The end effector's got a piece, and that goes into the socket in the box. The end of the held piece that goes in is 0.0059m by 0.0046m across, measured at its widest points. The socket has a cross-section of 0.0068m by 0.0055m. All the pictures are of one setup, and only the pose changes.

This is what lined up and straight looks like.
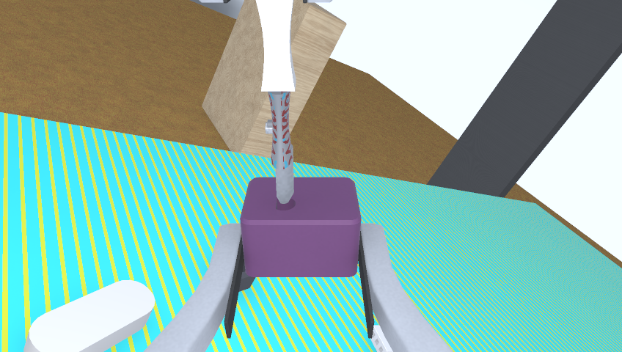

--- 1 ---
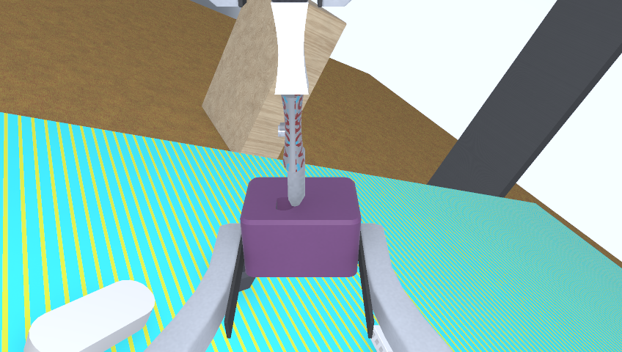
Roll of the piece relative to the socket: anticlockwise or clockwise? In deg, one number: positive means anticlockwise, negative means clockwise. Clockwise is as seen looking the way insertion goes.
0
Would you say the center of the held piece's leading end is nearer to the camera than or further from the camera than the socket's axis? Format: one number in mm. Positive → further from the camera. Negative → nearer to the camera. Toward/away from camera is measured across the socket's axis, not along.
0
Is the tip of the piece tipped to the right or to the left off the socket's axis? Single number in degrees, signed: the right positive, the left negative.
0
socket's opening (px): (283, 203)
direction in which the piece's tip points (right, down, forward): [0.00, 0.86, 0.50]
